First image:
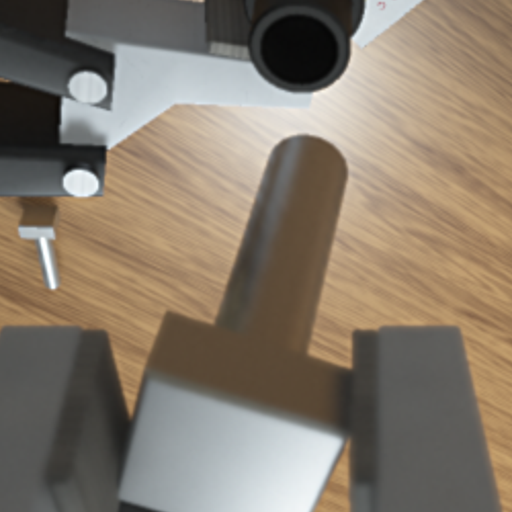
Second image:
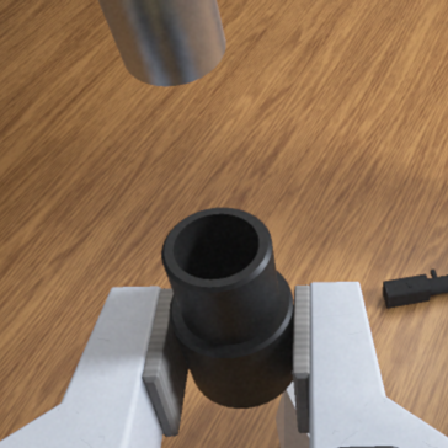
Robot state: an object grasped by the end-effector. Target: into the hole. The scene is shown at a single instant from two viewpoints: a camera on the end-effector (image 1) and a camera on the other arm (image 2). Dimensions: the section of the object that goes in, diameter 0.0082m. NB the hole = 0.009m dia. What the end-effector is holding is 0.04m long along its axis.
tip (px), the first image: [307, 170]
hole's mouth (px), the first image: [299, 50]
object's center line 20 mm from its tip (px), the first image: [272, 297]
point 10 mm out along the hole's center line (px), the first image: [294, 100]
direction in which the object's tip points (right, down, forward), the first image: [0.11, -0.70, 0.71]
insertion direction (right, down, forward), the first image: [0.01, -0.75, 0.67]
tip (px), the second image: [174, 48]
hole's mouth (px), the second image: [216, 245]
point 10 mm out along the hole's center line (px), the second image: [198, 174]
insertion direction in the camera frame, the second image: [0.02, 0.54, 0.84]
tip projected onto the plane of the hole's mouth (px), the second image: [218, 231]
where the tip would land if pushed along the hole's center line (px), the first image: [316, 55]

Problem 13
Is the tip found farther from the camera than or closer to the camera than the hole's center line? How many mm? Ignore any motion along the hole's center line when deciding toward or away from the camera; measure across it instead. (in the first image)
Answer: 0 mm

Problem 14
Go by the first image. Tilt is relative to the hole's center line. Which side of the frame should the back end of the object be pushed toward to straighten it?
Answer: Right

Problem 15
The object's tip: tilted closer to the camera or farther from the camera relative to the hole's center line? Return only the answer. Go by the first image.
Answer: farther

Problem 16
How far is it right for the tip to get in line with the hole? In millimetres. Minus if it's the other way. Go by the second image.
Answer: -1

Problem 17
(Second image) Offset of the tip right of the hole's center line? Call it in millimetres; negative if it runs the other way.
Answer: 1

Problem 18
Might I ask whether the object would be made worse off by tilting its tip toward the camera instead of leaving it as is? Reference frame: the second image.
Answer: No

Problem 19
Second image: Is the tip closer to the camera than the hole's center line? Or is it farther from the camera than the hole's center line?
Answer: farther

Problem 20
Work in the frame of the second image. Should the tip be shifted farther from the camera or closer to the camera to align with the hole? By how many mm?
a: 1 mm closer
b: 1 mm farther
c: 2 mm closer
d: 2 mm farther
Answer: c
